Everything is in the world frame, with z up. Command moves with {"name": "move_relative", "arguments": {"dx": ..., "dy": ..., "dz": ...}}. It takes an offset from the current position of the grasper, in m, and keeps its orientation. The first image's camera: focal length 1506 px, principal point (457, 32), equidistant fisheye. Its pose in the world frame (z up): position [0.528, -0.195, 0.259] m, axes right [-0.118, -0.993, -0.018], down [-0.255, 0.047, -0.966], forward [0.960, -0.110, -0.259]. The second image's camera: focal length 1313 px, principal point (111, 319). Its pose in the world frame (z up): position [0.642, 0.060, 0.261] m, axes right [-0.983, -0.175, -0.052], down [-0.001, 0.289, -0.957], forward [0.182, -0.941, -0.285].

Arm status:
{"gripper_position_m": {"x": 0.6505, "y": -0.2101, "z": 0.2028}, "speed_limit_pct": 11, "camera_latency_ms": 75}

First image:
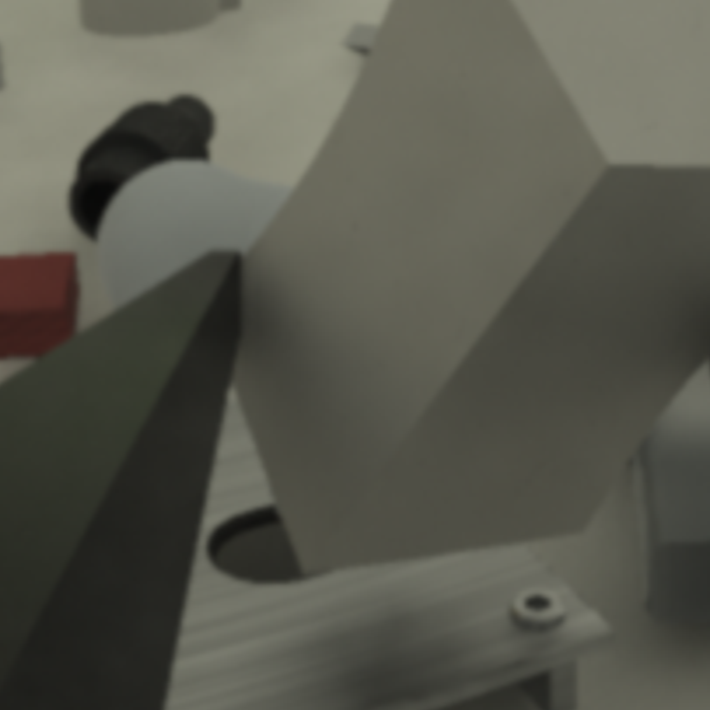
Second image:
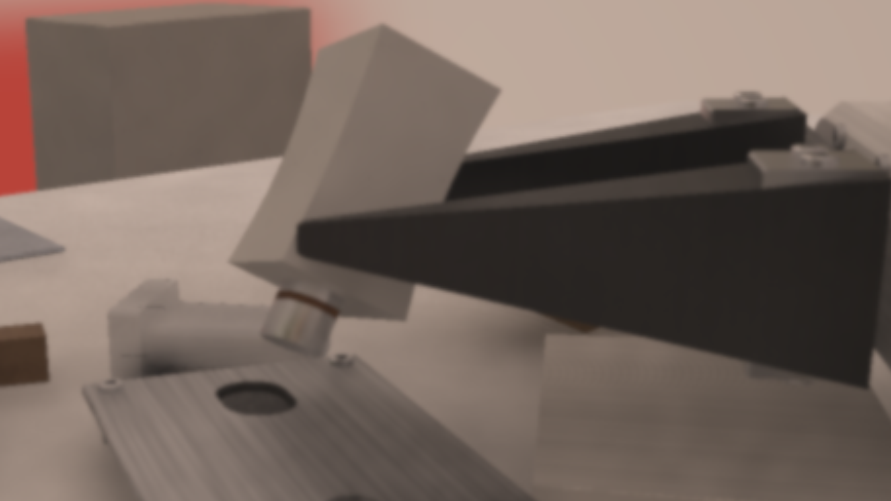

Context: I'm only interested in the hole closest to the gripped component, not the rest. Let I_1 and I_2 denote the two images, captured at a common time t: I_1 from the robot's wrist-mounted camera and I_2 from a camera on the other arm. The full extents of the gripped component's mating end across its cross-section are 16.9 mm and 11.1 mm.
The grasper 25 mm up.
{"name": "move_relative", "arguments": {"dx": 0.0000, "dy": 0.0000, "dz": 0.0250}}
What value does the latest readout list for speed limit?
11%
